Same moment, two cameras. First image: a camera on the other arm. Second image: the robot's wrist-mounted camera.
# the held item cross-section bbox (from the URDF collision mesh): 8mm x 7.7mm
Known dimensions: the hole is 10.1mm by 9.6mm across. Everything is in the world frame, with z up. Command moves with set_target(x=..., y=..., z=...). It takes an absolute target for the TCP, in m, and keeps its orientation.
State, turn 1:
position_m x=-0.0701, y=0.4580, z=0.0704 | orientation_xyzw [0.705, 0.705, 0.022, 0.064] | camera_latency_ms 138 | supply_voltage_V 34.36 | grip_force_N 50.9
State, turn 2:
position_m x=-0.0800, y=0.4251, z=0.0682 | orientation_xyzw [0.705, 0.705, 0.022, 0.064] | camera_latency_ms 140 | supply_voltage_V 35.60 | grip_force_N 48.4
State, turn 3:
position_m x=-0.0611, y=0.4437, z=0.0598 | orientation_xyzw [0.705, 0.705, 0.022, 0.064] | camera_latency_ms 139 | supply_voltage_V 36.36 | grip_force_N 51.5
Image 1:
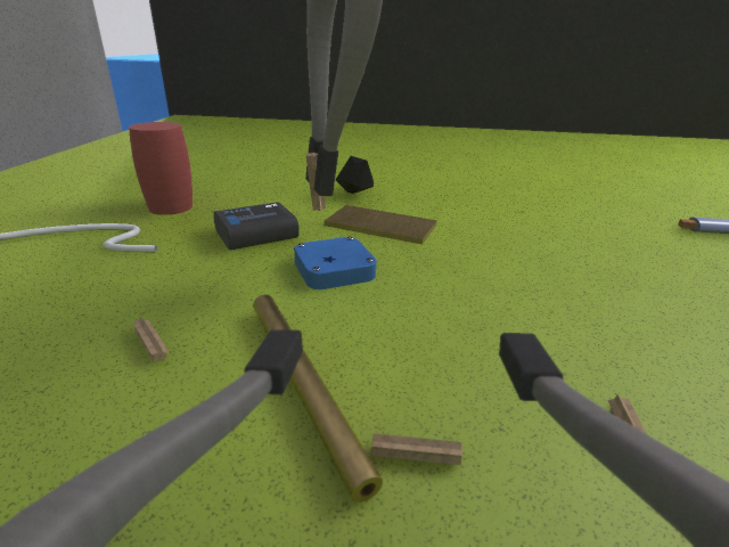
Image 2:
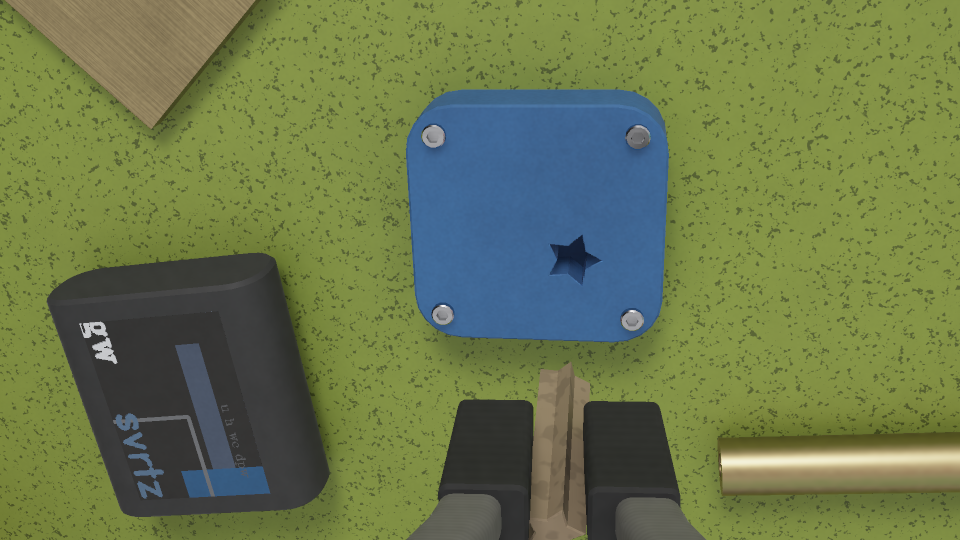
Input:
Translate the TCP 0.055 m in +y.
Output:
set_target(x=-0.0611, y=0.4987, z=0.0598)

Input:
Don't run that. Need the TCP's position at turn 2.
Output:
x=-0.0800, y=0.4251, z=0.0682
